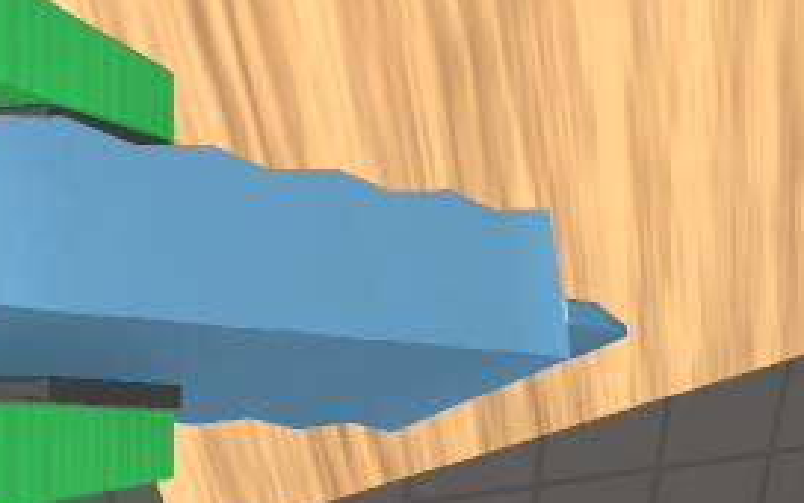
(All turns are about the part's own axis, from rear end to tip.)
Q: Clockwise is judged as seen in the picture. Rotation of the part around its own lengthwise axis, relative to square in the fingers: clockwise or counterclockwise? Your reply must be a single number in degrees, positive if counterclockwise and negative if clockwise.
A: 13.4
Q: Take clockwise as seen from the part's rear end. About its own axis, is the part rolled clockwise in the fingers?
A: No
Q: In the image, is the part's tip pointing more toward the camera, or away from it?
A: Away
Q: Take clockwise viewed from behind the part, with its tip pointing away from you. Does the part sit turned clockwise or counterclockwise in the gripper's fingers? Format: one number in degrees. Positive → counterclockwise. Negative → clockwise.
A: 13.4
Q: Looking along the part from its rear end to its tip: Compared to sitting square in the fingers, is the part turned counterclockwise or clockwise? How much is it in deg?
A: 13.4° counterclockwise
